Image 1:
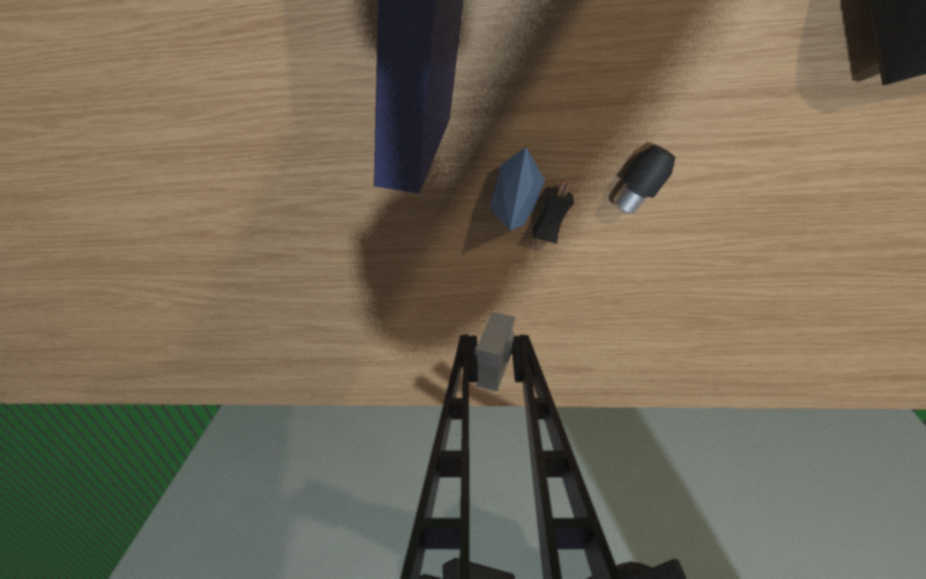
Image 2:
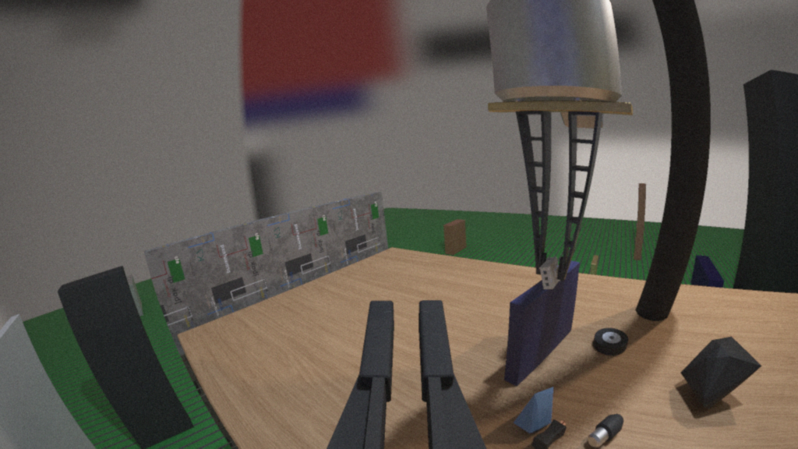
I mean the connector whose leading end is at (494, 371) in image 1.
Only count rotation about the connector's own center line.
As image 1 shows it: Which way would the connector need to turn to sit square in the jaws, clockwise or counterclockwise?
counterclockwise

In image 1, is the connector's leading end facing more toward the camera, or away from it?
away
